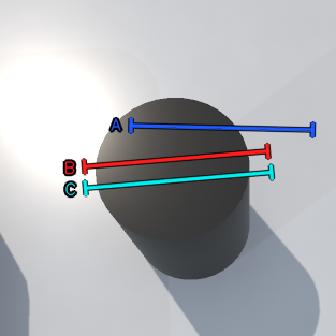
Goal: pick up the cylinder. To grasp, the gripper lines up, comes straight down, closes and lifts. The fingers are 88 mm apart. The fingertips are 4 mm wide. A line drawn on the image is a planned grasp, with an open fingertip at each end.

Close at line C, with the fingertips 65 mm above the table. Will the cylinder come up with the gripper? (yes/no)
yes
